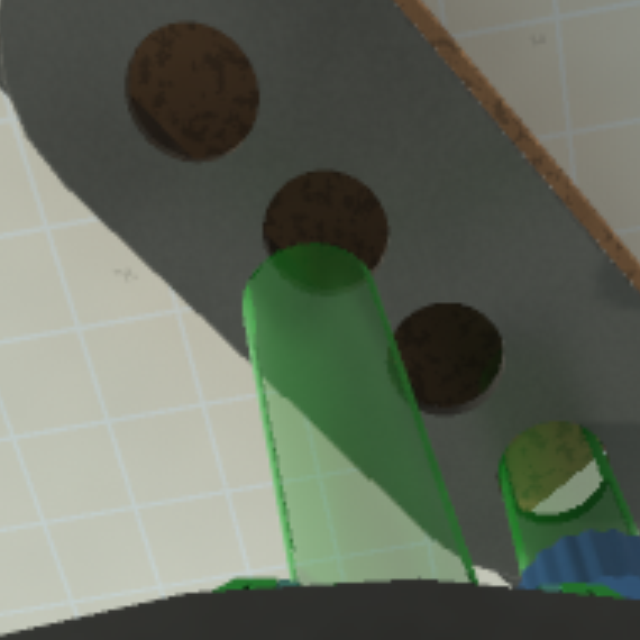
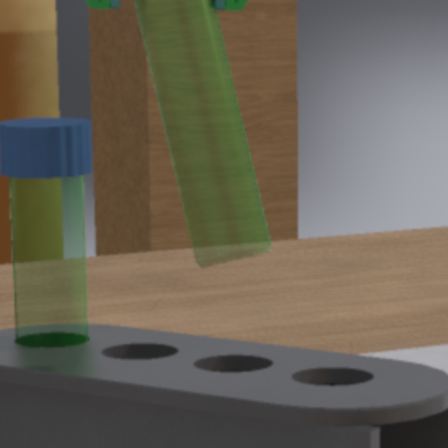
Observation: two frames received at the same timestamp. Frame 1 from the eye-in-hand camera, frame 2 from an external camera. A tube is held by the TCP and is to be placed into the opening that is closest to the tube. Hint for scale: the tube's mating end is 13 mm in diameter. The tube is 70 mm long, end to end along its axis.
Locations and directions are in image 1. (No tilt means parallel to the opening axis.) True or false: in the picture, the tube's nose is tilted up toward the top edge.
True
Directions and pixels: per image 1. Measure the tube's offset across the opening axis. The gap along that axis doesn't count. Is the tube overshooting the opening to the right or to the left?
left
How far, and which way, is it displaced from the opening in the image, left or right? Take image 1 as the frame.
1.1 mm left
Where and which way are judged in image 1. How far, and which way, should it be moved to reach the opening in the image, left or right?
1.1 mm right
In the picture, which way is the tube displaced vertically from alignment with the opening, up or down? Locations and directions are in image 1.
Down
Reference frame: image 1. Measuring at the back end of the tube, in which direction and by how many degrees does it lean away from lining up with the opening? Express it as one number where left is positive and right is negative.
-9°
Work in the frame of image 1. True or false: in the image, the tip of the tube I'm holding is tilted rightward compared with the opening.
False
